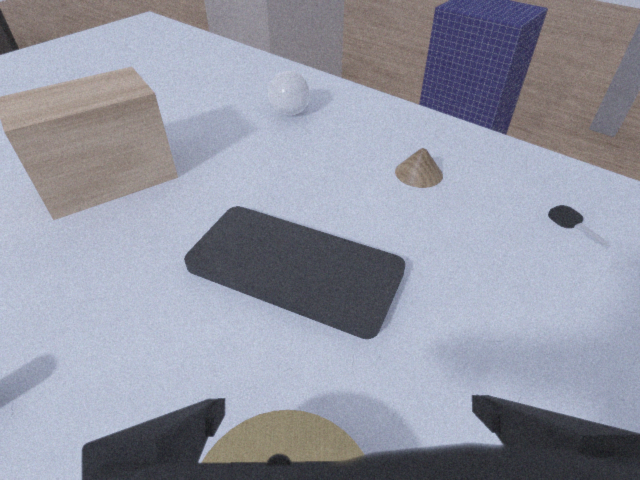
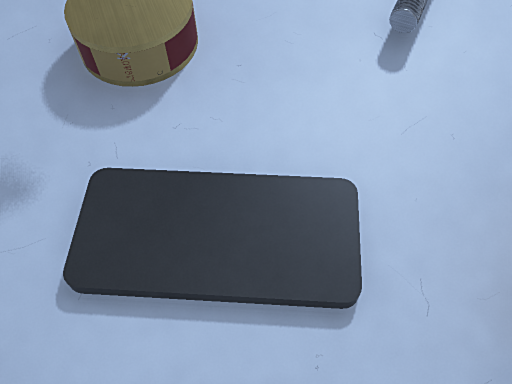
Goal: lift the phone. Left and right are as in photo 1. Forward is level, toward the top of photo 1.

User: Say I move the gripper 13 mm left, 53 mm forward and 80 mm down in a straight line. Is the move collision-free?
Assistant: Yes.
